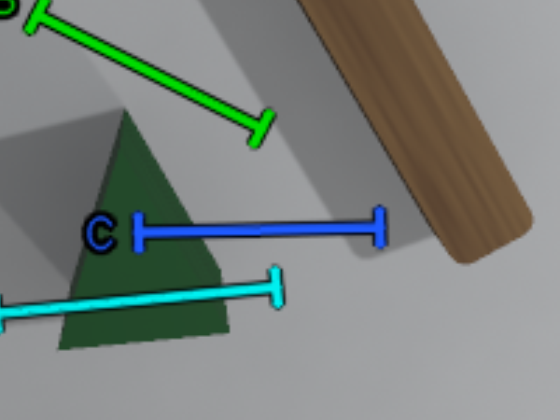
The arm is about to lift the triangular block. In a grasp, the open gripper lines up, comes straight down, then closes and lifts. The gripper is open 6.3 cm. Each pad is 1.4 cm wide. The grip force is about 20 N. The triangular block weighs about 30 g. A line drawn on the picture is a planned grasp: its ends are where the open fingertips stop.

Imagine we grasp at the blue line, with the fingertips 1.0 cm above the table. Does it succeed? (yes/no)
no
